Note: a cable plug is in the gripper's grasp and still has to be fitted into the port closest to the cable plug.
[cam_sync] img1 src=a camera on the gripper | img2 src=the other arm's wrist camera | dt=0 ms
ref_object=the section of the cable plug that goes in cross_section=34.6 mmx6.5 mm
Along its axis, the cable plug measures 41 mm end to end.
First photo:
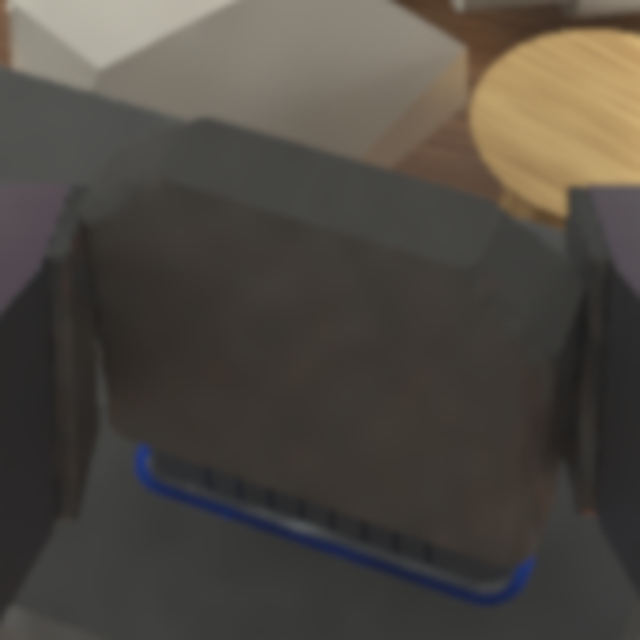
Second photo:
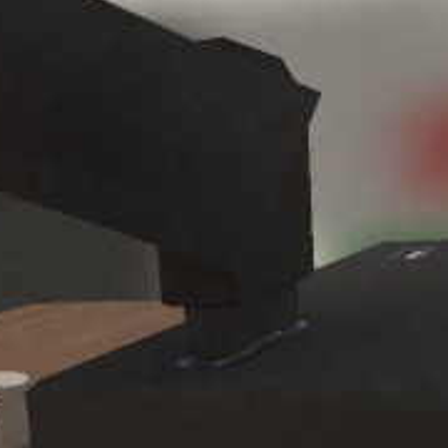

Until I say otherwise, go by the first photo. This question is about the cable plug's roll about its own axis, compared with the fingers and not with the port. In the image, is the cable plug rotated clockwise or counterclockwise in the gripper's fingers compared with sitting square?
clockwise
